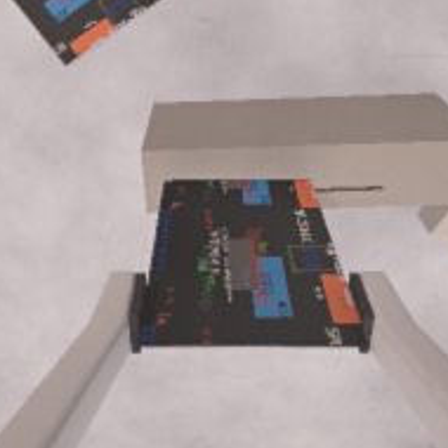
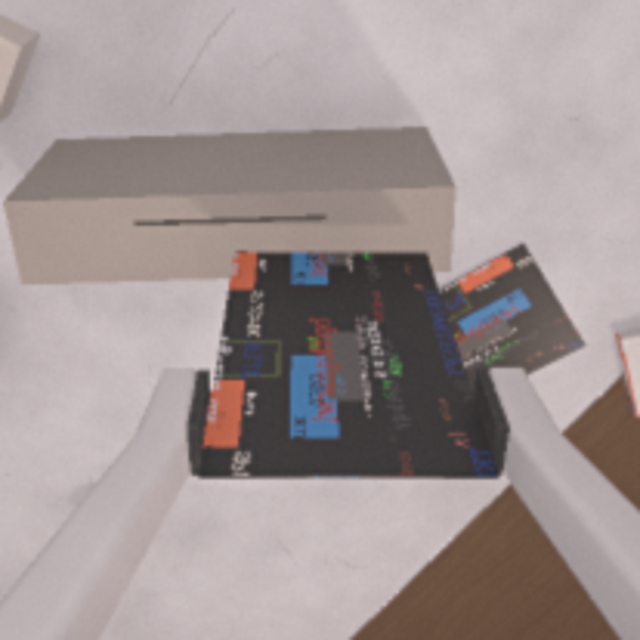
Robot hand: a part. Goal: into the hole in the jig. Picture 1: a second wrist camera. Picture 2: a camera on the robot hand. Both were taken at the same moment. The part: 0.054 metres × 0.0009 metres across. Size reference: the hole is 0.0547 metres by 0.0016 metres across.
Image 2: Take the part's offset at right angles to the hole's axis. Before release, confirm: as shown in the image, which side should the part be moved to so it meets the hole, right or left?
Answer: Left
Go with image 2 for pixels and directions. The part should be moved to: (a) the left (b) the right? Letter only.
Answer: a
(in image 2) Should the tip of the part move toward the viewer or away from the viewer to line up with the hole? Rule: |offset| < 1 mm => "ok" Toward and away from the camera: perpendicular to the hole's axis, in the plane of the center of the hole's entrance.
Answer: toward
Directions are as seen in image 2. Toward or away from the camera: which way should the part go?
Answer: Toward the camera
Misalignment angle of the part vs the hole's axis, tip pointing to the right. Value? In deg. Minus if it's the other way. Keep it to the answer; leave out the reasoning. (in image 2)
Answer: 0.0
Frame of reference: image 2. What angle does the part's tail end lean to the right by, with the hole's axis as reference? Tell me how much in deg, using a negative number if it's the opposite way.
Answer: 0.0
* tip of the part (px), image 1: [237, 180]
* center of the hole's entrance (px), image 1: [311, 190]
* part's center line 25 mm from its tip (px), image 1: [240, 215]
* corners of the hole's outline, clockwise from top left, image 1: [241, 190], [381, 186], [381, 190], [241, 194]
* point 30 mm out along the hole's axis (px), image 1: [324, 232]
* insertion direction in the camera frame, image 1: [0.00, -0.43, 0.90]
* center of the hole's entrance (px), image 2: [229, 220]
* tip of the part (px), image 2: [330, 252]
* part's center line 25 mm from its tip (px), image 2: [334, 299]
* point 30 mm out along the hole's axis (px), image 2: [220, 272]
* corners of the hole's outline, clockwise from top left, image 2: [135, 221], [323, 215], [323, 220], [136, 226]
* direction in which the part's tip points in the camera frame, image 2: [0.00, -0.44, 0.90]
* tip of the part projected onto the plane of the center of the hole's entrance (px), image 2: [329, 243]
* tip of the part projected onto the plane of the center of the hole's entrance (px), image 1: [236, 173]
